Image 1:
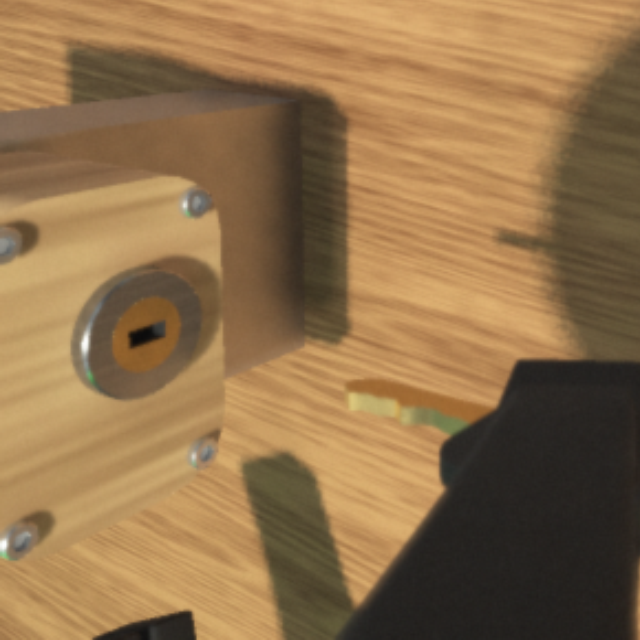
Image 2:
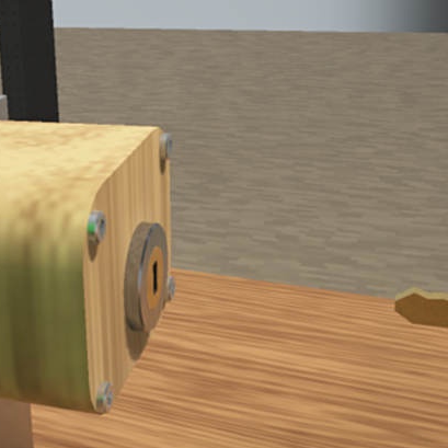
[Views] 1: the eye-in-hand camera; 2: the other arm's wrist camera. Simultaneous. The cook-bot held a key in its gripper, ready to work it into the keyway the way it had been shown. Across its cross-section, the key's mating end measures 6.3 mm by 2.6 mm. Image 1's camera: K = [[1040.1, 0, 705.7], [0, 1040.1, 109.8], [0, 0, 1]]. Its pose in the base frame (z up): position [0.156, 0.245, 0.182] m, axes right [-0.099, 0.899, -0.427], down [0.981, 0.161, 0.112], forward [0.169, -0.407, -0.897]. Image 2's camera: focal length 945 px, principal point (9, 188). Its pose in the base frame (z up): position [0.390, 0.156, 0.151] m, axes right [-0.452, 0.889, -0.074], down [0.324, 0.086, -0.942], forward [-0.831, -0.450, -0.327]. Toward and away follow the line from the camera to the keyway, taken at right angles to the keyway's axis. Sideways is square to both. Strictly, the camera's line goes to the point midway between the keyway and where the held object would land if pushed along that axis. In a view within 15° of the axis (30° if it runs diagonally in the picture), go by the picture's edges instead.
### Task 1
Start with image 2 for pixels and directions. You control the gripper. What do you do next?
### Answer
It's lined up and straight, so slide it straight in.
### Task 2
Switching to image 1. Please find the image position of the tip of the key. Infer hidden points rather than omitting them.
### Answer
(348, 390)
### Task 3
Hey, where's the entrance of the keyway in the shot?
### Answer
(147, 334)
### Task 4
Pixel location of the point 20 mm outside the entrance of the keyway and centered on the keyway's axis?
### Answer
(234, 358)
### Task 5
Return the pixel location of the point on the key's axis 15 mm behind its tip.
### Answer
(430, 412)
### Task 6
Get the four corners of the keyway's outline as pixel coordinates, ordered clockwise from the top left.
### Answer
(128, 332), (165, 319), (165, 336), (128, 349)
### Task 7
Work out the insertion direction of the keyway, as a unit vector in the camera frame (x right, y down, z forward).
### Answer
[-0.90, -0.10, 0.42]
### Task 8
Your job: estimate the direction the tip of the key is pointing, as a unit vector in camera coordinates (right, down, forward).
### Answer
[-0.90, -0.09, 0.42]
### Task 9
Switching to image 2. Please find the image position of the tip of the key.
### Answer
(395, 302)
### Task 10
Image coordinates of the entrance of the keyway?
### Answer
(155, 277)
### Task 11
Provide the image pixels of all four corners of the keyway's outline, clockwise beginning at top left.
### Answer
(156, 259), (157, 290), (153, 296), (152, 265)
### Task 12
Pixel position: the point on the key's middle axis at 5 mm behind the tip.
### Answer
(425, 305)
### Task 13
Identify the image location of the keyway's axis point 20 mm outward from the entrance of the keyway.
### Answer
(259, 288)
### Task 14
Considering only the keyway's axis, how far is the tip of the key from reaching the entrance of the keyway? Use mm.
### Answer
43.4 mm
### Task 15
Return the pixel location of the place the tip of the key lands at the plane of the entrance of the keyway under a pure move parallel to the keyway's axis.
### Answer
(154, 277)
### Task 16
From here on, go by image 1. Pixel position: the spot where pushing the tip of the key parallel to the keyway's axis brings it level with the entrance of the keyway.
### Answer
(147, 334)
